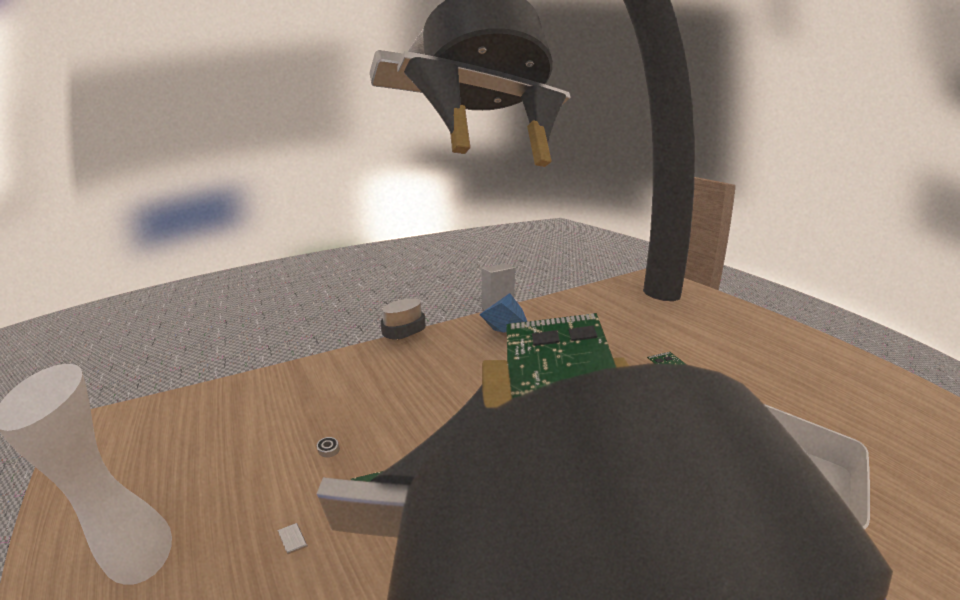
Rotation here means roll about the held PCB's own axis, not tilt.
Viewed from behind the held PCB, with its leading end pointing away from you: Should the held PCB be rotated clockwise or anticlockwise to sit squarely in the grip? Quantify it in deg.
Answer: Clockwise, 9.7°
